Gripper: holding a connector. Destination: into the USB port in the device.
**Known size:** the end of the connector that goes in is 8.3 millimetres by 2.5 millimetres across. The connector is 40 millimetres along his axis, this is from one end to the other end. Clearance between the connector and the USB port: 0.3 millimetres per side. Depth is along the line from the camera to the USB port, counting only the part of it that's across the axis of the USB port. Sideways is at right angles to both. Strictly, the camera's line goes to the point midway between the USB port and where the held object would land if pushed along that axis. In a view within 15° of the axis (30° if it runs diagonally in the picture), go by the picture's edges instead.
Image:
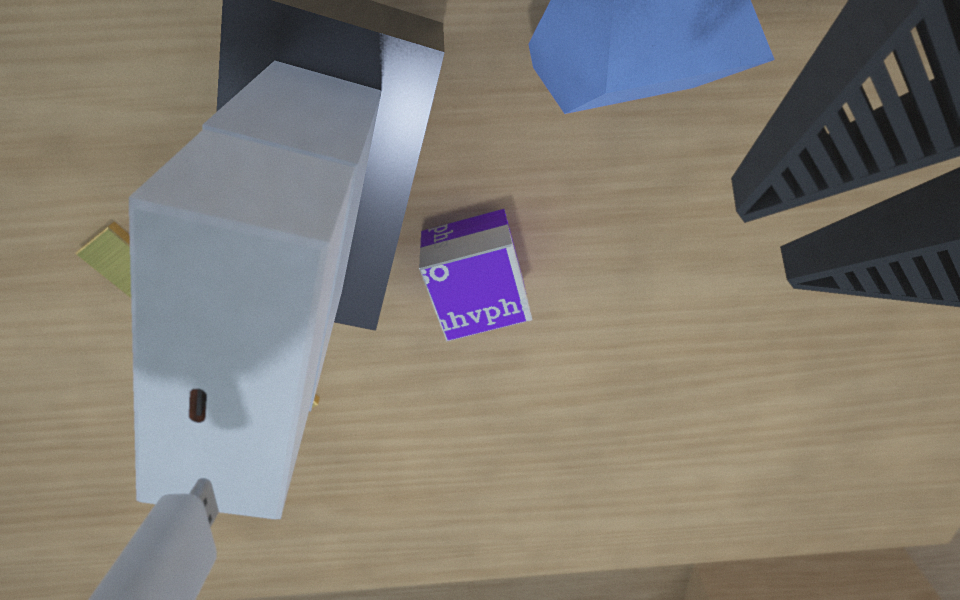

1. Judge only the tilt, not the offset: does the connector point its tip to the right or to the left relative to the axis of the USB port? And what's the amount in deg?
7.7° right
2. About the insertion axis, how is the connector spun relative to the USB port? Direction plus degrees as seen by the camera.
CCW 17.3°
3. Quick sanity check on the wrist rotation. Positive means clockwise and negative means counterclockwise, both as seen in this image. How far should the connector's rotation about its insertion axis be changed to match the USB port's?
17.3°
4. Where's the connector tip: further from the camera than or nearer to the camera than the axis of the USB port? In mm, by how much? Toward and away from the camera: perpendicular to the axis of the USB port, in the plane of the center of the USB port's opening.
3.2 mm further
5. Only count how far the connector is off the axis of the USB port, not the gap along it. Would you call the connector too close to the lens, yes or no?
No
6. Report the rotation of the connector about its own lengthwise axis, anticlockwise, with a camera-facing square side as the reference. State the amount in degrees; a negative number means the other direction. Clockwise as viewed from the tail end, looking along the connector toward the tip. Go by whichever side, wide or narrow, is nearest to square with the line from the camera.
34.2
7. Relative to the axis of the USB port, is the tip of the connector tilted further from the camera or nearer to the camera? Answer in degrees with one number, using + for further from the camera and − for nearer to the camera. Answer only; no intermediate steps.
6.0
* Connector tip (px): (208, 496)
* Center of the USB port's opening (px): (197, 406)
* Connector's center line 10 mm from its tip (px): (180, 542)
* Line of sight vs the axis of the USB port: 47.2°
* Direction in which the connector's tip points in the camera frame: [0.01, -0.41, 0.91]
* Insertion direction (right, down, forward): [-0.06, -0.55, 0.83]
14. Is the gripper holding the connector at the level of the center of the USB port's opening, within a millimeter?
No
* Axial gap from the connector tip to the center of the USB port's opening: 15.3 mm
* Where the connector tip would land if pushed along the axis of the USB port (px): (234, 430)
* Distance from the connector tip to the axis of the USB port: 8.4 mm
